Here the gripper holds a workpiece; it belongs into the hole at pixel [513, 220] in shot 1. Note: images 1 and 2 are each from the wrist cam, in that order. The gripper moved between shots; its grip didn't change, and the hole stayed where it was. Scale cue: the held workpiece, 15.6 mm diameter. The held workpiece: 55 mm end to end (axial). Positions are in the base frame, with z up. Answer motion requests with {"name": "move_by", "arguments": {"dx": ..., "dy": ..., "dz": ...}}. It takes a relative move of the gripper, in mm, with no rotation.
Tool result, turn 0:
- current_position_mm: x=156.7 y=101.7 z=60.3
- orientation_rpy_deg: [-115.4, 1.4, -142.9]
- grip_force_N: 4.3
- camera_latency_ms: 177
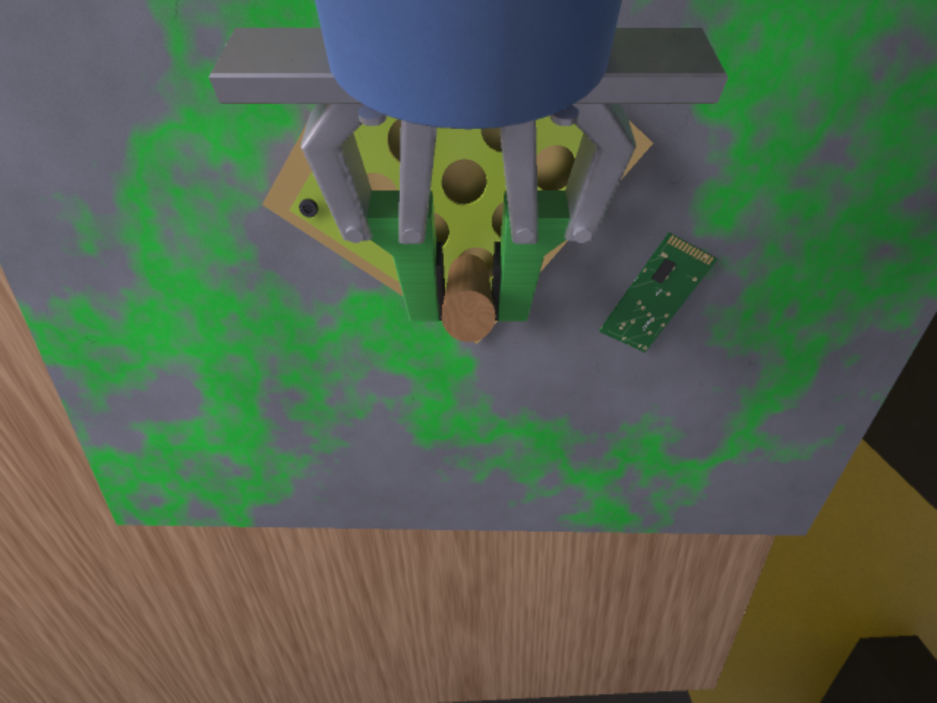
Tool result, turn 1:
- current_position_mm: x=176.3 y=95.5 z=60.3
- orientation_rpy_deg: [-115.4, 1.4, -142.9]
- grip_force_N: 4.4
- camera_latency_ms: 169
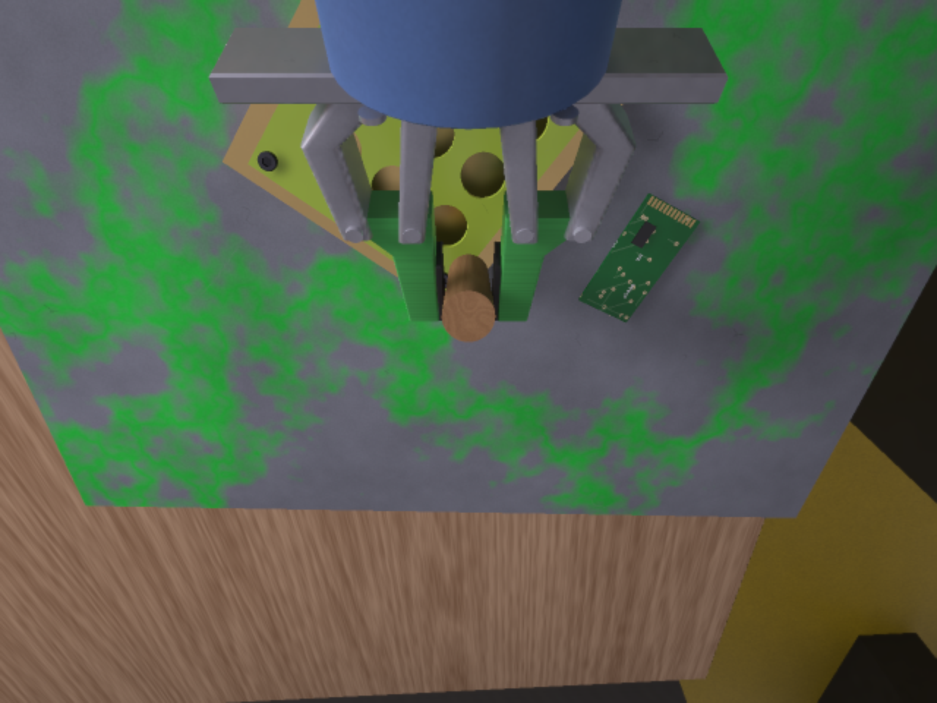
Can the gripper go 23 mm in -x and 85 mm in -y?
{"name": "move_by", "arguments": {"dx": -23.0, "dy": -85.0, "dz": 0.0}}

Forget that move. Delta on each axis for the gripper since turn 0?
x=19.6 y=-6.2 z=0.0
